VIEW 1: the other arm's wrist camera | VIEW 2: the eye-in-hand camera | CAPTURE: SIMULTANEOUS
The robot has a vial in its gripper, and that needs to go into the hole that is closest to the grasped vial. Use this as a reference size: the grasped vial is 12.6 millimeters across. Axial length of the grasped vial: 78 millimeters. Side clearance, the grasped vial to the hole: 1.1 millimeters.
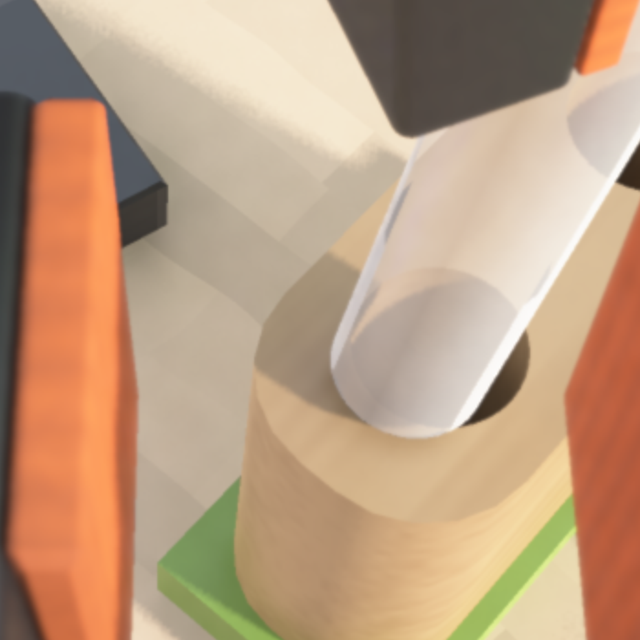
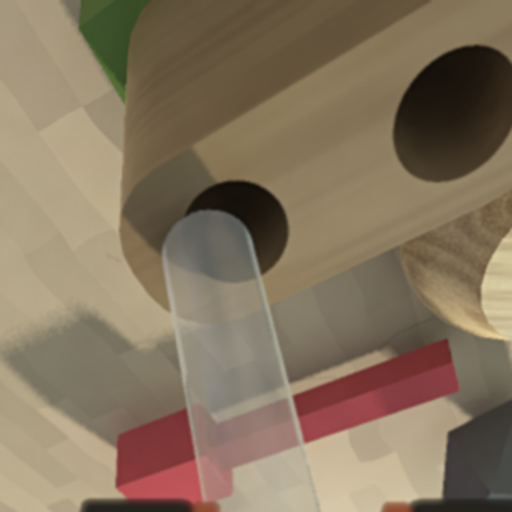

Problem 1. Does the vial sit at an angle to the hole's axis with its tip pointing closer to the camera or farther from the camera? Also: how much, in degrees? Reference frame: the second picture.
0°
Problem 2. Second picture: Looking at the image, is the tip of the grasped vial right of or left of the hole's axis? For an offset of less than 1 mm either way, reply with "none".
Left
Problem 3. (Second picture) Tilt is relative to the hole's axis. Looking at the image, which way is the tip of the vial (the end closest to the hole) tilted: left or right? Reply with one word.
left
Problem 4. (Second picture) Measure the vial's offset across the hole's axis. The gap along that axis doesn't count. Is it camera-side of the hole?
No.
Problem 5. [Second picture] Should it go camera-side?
Yes.
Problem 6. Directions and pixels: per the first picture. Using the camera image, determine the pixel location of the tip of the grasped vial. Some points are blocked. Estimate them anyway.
(404, 373)
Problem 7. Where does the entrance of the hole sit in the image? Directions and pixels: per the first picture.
(440, 346)
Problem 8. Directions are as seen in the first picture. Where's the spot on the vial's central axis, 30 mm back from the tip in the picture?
(514, 157)
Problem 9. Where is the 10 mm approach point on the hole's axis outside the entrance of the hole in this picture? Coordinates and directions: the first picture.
(460, 287)
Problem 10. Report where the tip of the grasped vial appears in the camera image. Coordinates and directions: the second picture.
(206, 250)
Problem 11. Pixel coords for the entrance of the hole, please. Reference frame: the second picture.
(235, 235)
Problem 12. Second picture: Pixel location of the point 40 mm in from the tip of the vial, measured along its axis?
(256, 482)
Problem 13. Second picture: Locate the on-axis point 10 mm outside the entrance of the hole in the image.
(238, 285)
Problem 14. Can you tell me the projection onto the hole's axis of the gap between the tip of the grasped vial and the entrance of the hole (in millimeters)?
0.8 mm
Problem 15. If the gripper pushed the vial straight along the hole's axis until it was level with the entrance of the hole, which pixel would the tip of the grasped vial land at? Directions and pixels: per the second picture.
(206, 246)
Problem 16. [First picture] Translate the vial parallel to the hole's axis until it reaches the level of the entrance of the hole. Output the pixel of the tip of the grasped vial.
(403, 377)
